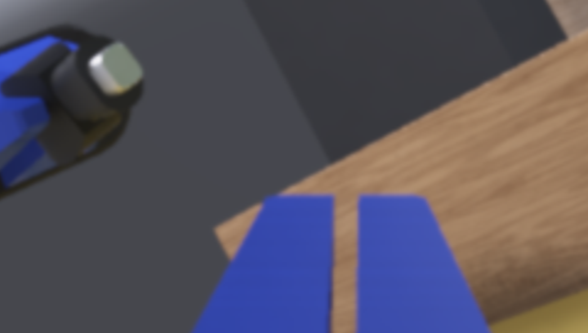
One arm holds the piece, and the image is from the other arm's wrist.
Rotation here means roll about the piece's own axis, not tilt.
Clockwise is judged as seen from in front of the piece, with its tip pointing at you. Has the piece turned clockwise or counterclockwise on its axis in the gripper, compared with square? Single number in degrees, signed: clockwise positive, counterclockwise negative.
-15
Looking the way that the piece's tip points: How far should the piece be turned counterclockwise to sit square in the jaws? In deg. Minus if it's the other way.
+15
